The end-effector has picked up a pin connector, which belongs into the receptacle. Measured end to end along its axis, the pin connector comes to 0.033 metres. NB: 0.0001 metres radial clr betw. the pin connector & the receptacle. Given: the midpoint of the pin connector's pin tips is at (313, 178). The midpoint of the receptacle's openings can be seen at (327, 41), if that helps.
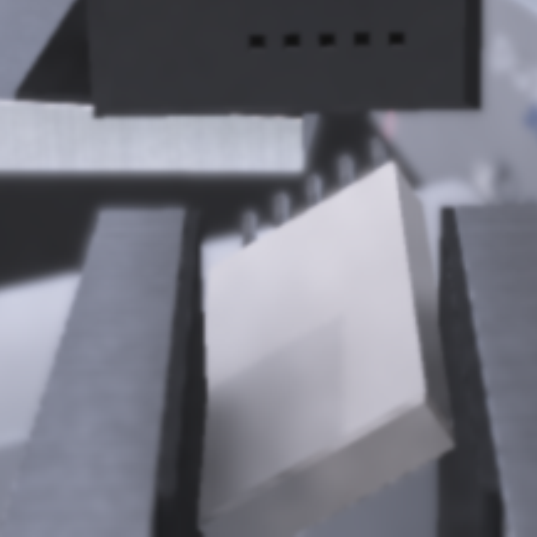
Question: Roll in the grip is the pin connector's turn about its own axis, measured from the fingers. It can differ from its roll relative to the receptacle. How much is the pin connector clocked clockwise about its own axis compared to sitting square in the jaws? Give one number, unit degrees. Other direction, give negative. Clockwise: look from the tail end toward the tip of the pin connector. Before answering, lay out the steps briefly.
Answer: Across its tip, its midline runs from (245, 218) to (382, 138)
Square in the fingers, that would run from (232, 180) to (395, 177)
So it's rolled about 32° counterclockwise
Answer: -32

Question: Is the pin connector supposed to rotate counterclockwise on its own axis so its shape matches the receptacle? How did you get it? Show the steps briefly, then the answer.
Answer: Across its tip, its midline runs from (245, 218) to (382, 138)
Matched to the receptacle, that would run from (232, 180) to (395, 177)
So it's rolled about 32° counterclockwise
Answer: no

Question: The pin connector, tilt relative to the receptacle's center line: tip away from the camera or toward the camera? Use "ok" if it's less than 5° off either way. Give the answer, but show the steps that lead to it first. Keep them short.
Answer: If it were straight, the pin connector would be seen about 30° from end-on
It's seen about 27° from end-on
Its tail end leans 30 - 27 = 3° toward the camera, so its tip points away from the camera
Answer: ok

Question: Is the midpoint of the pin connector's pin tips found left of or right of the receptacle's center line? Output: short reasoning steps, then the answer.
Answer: Tip at (313, 178), receptacle at (327, 41)
Gap along the axis ≈ 11.9 mm
Pushed straight in, it lands at (310, 95)
Its miss has a component of 20.2 px left
Scale that way ≈ 13.71 px/mm
Offset = 20.2 / 13.71 = 1.5 mm
Answer: left

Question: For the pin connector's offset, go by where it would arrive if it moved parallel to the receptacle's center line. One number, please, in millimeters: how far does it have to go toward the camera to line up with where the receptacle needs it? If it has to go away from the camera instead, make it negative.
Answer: +4.3 mm

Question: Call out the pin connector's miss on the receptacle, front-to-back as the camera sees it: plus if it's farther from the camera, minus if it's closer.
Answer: +4.3 mm
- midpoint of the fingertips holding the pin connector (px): (322, 378)
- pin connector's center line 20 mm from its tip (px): (320, 345)
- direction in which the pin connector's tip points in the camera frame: [0.00, -0.26, 0.97]
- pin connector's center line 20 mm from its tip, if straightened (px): (321, 362)
